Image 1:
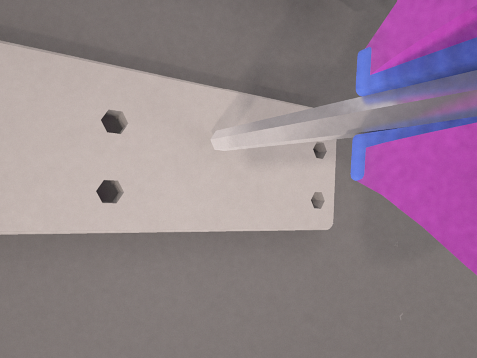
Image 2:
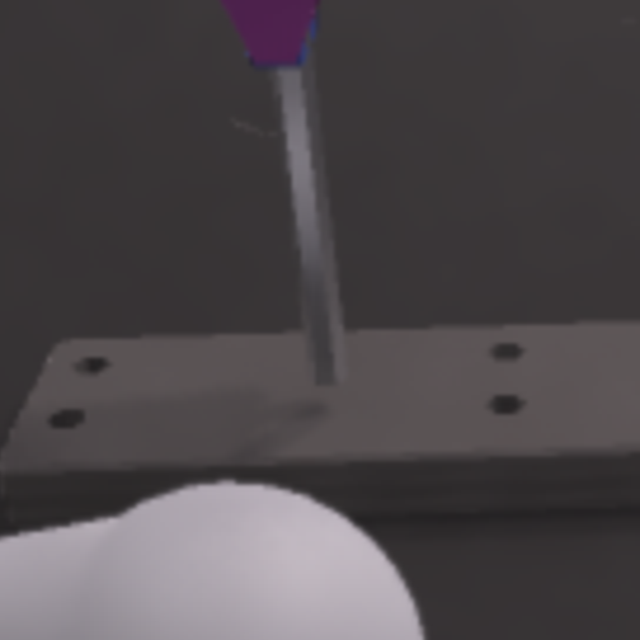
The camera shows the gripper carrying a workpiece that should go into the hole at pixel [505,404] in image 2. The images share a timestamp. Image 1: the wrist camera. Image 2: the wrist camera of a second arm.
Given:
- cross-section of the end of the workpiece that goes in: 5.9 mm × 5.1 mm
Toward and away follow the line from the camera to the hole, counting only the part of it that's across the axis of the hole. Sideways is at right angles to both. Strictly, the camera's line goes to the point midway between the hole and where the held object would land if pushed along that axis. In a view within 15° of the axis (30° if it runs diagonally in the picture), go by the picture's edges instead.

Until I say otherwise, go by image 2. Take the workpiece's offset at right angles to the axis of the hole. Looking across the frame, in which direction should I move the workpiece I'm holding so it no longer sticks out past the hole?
To the right.

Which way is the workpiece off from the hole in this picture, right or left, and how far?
Left, 26.6 mm

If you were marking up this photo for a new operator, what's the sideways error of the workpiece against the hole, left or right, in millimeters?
Left, 26.6 mm

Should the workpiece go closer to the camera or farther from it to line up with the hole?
Closer

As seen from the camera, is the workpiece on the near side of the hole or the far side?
far

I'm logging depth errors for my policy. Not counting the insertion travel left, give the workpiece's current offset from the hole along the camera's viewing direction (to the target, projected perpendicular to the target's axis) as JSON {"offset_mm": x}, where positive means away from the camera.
{"offset_mm": 4.5}

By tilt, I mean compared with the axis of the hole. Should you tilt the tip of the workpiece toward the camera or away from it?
away

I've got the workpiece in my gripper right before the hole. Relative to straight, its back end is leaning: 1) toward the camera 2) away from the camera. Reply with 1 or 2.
2
